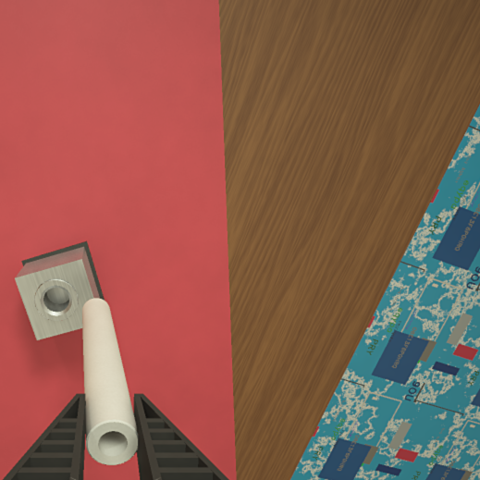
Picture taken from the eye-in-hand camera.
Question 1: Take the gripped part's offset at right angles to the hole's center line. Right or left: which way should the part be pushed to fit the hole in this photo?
It should be pushed to the left.

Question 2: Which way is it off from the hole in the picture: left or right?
Right

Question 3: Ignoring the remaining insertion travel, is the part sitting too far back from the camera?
No.

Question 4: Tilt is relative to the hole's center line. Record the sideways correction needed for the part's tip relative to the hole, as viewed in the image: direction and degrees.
Right, 3°
